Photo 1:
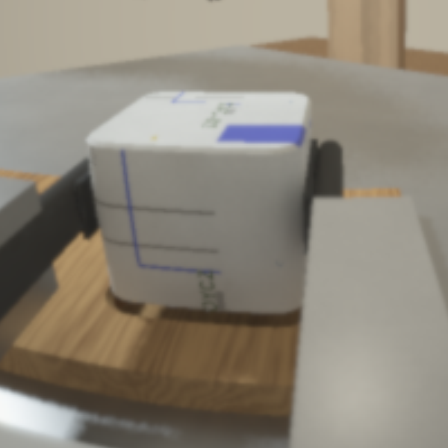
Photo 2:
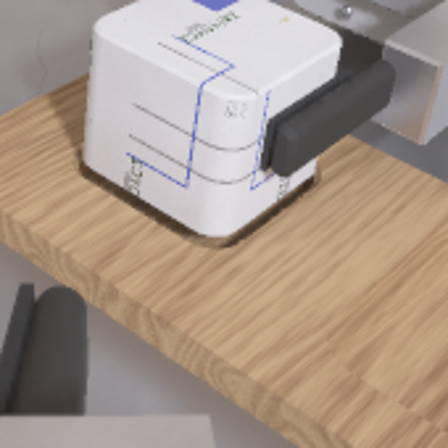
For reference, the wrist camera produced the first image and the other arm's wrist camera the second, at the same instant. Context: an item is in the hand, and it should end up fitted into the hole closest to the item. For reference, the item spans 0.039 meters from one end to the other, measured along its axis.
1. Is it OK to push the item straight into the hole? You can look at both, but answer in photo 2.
Yes. It's lined up and straight, so guide it straight in.
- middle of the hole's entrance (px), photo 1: [222, 263]
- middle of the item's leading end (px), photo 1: [220, 259]
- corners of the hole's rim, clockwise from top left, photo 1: [161, 218], [318, 224], [311, 323], [102, 306]
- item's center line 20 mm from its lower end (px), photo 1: [214, 190]
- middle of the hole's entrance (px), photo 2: [198, 166]
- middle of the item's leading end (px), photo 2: [199, 163]
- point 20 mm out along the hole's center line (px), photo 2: [207, 101]
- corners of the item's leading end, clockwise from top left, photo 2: [75, 159], [185, 97], [320, 167], [216, 244]
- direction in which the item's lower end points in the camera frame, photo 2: [-0.09, 0.87, 0.48]
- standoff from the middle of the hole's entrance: 1.3 mm
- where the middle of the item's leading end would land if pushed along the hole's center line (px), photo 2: [198, 167]
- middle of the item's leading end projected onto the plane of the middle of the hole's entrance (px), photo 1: [221, 263]
